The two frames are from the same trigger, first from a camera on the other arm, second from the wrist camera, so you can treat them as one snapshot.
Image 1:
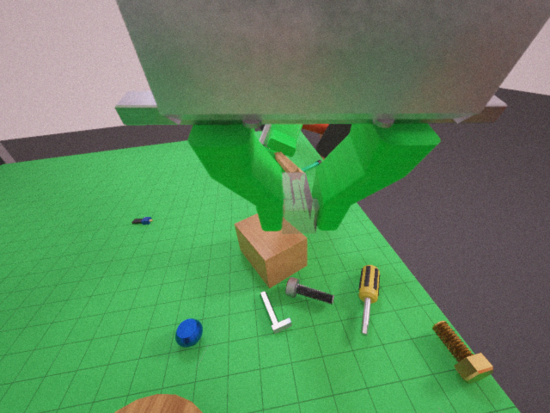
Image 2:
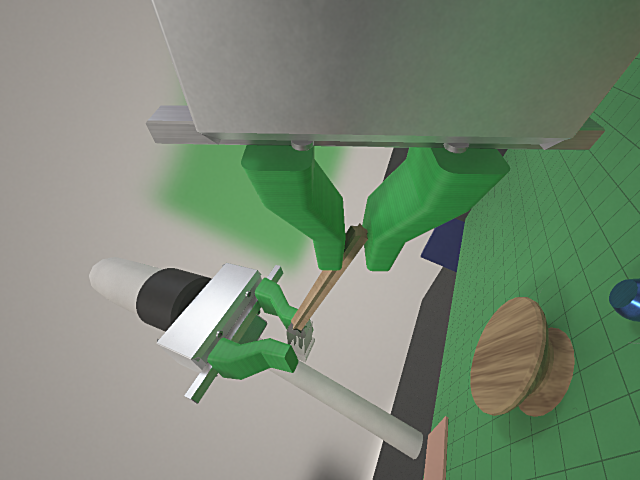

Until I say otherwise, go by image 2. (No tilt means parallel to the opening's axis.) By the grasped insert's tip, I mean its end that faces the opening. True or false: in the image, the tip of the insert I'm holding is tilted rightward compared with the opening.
False

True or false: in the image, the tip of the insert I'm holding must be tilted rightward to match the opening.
True

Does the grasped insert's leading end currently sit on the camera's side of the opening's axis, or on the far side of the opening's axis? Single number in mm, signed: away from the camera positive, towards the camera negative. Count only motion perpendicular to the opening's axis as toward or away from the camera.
-2.5

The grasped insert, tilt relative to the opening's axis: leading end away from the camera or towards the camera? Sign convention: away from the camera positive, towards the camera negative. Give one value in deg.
+3

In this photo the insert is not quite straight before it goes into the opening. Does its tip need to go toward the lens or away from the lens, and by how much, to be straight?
Toward the lens, 3°

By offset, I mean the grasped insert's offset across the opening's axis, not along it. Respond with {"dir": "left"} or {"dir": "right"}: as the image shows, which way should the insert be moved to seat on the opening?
{"dir": "right"}

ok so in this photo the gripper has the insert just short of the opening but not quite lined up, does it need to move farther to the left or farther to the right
farther to the right

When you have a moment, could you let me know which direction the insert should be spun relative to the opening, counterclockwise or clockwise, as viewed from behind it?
Clockwise

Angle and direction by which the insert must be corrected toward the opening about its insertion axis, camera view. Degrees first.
23° clockwise
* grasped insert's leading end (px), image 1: [297, 174]
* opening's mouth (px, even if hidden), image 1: [293, 182]
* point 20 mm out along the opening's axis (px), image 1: [290, 164]
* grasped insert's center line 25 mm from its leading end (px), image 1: [289, 166]
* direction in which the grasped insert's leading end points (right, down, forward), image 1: [0.12, 0.35, -0.93]
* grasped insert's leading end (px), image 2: [297, 324]
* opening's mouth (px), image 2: [299, 326]
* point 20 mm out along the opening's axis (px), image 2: [299, 309]
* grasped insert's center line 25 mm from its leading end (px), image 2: [311, 304]
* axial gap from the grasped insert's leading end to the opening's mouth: 7.7 mm
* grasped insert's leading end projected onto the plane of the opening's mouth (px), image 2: [297, 330]
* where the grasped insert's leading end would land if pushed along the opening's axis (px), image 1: [298, 182]
